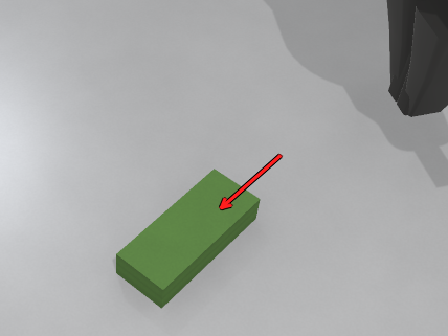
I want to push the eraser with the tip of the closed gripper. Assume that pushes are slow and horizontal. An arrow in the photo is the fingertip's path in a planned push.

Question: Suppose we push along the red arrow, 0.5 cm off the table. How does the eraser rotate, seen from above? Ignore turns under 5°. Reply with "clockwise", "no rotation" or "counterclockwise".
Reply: no rotation
